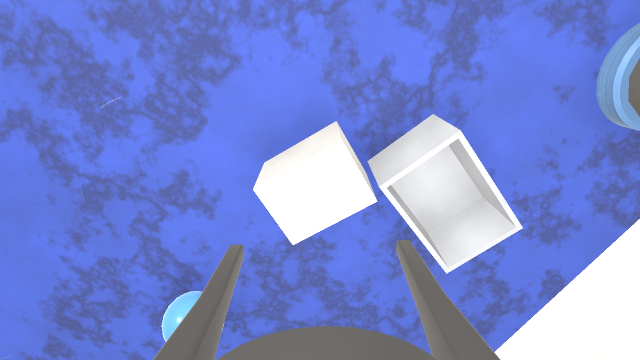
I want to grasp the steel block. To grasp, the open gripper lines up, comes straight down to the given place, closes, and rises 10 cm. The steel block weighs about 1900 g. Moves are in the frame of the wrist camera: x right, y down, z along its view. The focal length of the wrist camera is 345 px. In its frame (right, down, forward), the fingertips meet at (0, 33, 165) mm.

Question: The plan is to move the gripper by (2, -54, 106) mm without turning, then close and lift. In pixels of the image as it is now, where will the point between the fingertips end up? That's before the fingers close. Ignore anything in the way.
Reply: (323, 152)

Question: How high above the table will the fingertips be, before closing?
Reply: 30 mm

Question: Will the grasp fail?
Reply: Yes

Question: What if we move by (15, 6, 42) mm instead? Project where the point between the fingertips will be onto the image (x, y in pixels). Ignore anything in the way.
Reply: (345, 243)

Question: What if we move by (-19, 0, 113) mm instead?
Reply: (296, 220)
